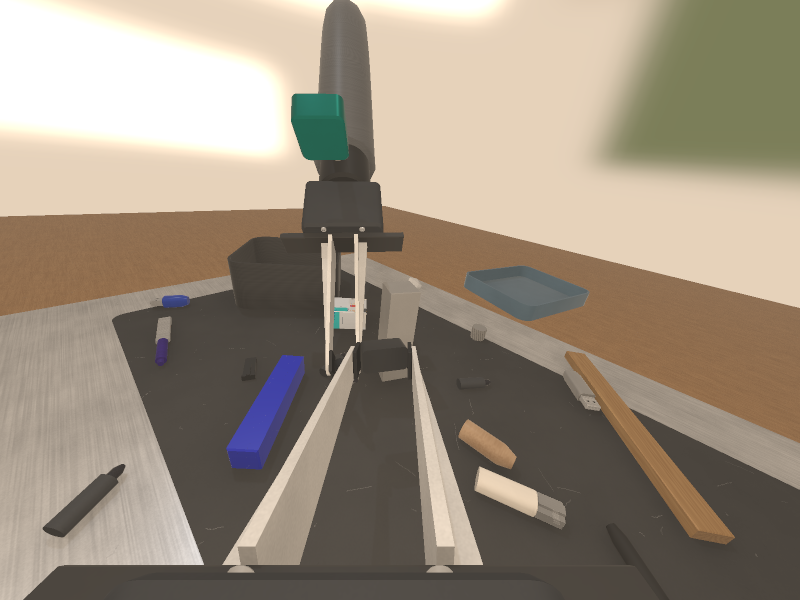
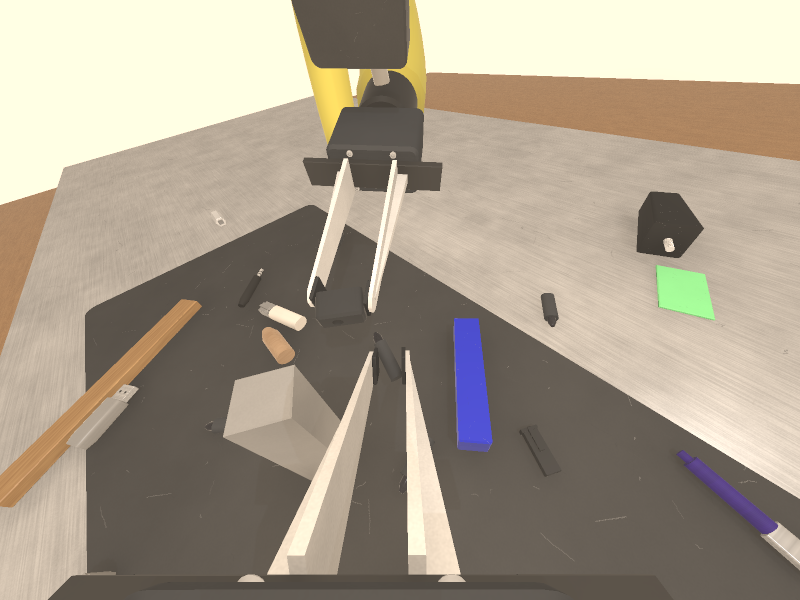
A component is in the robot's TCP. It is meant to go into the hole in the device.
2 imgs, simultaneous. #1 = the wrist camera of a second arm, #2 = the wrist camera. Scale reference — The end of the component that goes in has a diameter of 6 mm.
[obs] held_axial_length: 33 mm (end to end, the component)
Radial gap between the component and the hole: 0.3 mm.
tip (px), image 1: (356, 380)
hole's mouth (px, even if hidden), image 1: (384, 349)
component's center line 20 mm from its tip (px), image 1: (345, 370)
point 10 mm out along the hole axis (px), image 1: (381, 343)
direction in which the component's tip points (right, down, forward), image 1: [0.55, 0.14, -0.82]
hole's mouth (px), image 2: (337, 322)
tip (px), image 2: (375, 332)
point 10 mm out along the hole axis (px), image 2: (338, 338)
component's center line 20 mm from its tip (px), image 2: (388, 359)
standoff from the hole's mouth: 1.2 mm
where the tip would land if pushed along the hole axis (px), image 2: (375, 331)
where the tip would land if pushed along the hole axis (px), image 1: (356, 381)

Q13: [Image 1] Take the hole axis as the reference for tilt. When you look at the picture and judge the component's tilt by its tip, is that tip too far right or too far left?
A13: The tip is too far right.

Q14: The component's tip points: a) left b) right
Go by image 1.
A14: b

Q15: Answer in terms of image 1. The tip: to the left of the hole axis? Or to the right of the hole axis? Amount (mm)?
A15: 24.1 mm left

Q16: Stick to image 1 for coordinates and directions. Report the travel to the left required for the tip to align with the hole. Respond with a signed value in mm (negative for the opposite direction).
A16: -24.1

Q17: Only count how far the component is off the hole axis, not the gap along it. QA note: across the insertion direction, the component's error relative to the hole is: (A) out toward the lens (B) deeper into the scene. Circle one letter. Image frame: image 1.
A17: B

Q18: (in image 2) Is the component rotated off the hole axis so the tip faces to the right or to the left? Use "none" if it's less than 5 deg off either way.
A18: left

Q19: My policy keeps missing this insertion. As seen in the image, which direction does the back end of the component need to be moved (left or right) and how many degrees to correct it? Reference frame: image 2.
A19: Left, 19 degrees
